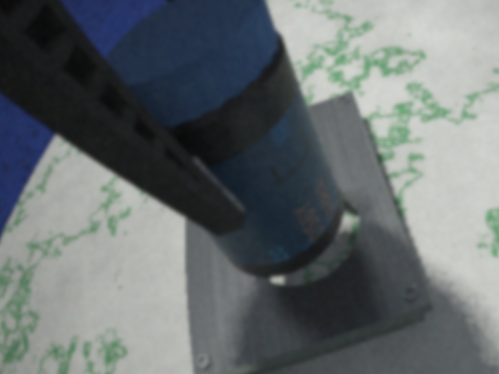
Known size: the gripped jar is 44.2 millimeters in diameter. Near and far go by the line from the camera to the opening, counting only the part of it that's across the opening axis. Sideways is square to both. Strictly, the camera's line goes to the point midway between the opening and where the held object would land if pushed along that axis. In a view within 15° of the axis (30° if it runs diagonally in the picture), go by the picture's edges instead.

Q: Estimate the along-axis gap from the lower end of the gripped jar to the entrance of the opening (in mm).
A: 20.3 mm
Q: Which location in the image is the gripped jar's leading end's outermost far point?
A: (261, 187)
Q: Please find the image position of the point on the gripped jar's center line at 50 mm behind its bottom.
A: (219, 109)
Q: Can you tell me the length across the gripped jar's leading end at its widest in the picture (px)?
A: 118 px
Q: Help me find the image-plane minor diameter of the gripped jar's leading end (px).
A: 89 px
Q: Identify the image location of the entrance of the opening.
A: (301, 230)
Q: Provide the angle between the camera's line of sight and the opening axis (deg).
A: 39°
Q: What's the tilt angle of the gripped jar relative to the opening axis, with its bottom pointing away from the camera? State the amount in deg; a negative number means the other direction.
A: -1
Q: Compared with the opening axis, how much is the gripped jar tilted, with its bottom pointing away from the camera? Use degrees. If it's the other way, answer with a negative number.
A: -1
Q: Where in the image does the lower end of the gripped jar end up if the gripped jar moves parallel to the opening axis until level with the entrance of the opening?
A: (302, 252)
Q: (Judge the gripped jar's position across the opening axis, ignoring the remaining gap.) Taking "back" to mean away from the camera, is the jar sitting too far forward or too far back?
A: too far forward
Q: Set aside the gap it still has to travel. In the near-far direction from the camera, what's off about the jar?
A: It's too near the camera.
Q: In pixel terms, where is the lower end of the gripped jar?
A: (282, 222)
